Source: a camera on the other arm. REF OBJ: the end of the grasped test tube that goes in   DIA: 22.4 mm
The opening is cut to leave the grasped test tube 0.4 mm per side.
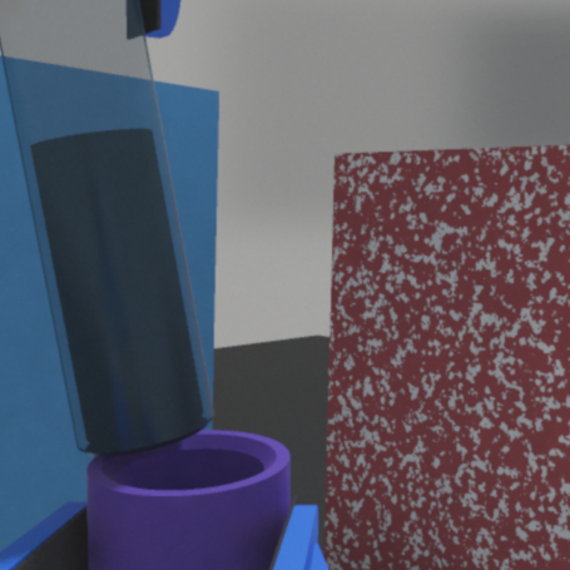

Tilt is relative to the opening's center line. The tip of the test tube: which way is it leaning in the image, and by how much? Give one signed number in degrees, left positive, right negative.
-9°

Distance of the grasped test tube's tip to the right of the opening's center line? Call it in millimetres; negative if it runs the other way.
-6.8

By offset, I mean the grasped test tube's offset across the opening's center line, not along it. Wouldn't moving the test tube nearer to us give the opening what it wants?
Yes

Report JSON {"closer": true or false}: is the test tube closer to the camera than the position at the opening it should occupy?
{"closer": false}
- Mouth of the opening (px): [191, 459]
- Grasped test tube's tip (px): [148, 434]
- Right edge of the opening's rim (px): [263, 453]
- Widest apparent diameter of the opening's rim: 149 px
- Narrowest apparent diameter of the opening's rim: 47 px
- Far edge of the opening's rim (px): [189, 438]
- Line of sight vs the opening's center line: 72°
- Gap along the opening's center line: 2.1 mm
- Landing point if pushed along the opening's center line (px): [148, 447]
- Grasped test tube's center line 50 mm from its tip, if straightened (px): [144, 133]
